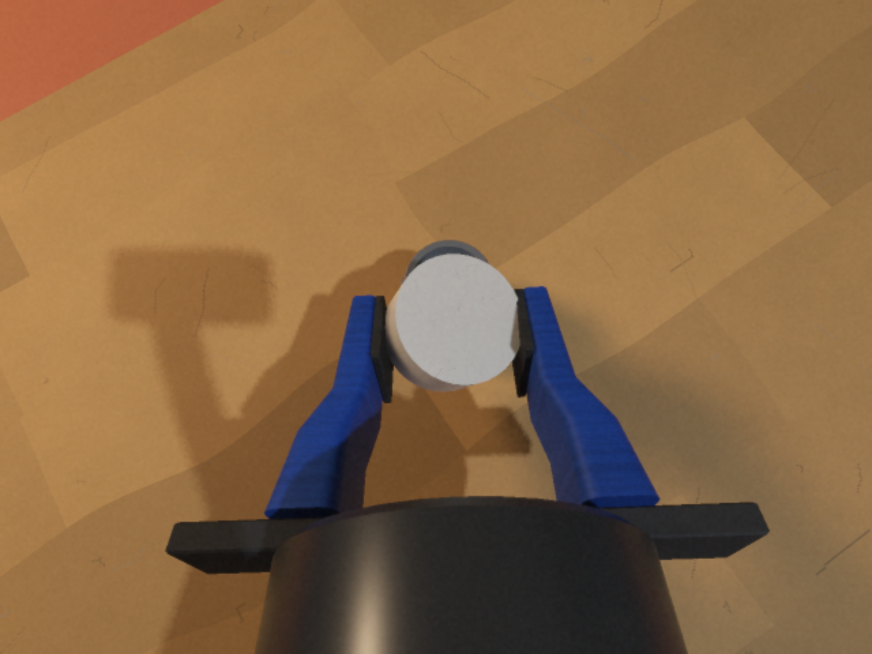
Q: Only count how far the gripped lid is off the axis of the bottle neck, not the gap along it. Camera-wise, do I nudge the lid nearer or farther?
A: farther
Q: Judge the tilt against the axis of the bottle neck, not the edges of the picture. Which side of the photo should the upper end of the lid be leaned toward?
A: The left.
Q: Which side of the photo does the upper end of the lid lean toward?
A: The right.
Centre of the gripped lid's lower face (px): [440, 332]
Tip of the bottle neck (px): [448, 280]
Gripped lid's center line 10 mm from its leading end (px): [451, 325]
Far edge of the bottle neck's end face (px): [445, 240]
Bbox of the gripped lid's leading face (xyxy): [382, 277, 494, 391]
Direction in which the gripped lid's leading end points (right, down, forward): [-0.28, 0.23, 0.93]
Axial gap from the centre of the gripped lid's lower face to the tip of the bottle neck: 8.4 mm
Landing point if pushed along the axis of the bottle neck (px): [441, 338]
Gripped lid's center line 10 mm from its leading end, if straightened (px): [439, 325]
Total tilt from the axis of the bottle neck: 18.8°
